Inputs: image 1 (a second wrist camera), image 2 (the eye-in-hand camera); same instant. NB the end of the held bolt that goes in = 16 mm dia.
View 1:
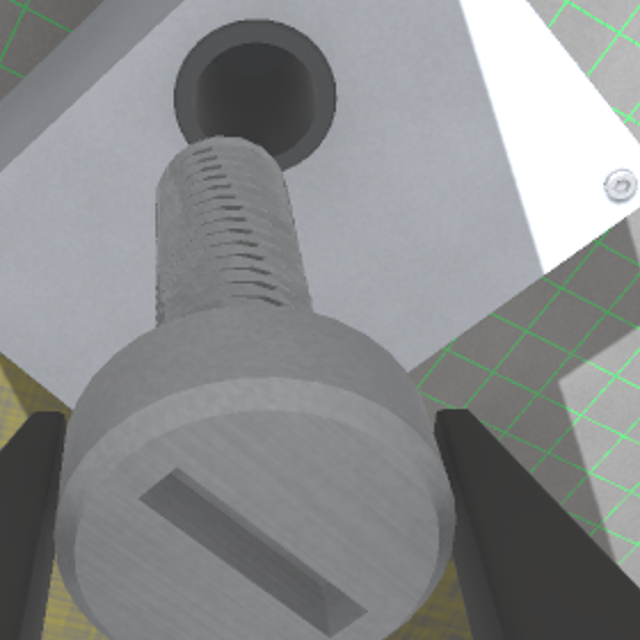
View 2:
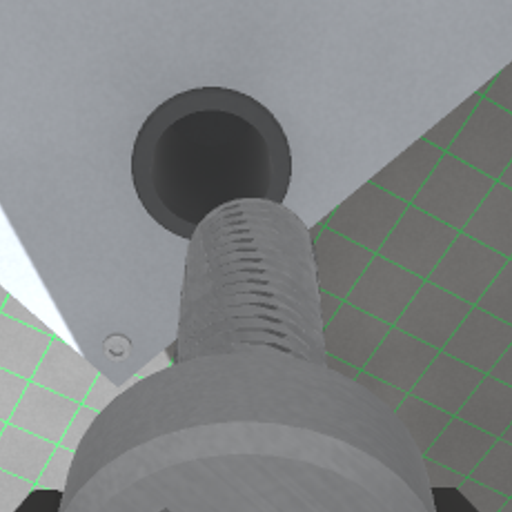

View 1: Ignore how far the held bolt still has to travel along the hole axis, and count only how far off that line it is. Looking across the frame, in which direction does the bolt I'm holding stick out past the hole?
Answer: To the left.
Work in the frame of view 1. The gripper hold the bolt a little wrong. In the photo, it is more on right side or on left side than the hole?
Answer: Left side
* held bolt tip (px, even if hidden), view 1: x=222, y=195
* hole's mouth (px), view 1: x=255, y=102
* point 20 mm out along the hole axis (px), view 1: x=259, y=161
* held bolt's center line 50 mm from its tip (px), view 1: x=248, y=457
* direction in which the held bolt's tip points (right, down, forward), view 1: [-0.05, -0.53, 0.85]
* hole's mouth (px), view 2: x=211, y=169
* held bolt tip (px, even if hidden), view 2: x=251, y=256
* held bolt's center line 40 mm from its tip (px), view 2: x=248, y=440
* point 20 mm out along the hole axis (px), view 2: x=211, y=225
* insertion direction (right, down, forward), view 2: [-0.02, -0.53, 0.85]
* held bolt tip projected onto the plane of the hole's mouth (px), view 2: x=245, y=169
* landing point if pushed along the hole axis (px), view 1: x=221, y=103
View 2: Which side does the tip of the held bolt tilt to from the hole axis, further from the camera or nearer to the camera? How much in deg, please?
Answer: 0 degrees
